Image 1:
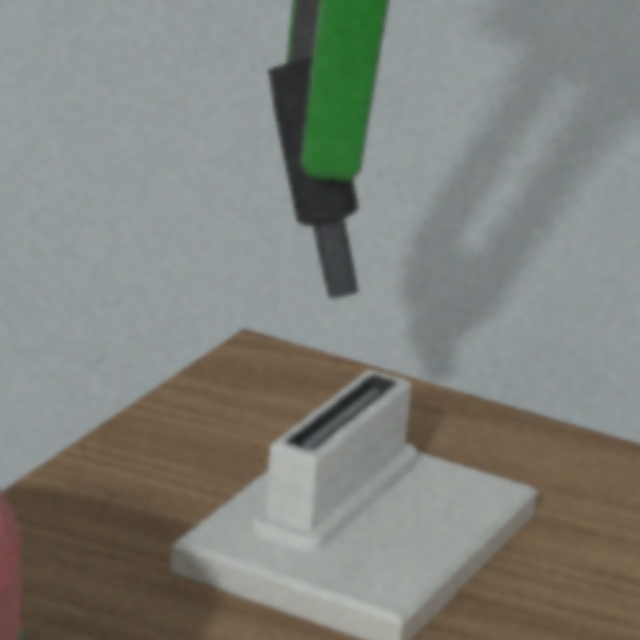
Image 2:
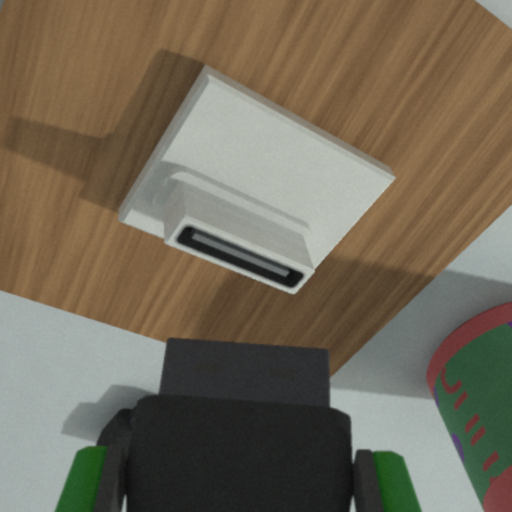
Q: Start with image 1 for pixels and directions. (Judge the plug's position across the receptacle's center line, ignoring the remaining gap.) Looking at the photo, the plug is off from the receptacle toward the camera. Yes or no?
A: No

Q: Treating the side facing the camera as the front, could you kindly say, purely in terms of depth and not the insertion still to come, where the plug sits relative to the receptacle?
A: Behind it

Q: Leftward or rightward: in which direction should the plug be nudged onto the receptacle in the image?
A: Rightward

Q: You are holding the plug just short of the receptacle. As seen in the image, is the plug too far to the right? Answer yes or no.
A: No

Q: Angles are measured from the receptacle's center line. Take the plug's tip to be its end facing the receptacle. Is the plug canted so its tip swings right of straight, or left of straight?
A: Right

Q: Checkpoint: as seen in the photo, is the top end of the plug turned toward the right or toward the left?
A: left

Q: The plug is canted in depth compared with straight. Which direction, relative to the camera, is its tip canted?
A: Toward the camera
